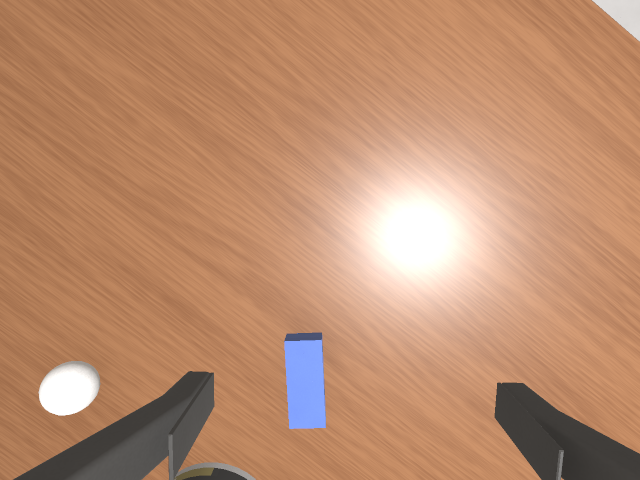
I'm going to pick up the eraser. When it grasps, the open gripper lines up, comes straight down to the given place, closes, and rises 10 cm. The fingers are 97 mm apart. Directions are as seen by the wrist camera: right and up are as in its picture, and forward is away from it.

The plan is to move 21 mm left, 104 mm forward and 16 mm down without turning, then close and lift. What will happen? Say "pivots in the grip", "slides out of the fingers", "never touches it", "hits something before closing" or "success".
success

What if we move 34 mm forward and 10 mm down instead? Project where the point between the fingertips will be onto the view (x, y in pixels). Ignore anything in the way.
(346, 383)

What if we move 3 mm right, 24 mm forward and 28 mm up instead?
(354, 301)

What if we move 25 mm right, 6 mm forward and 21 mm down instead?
(421, 446)

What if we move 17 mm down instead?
(353, 443)
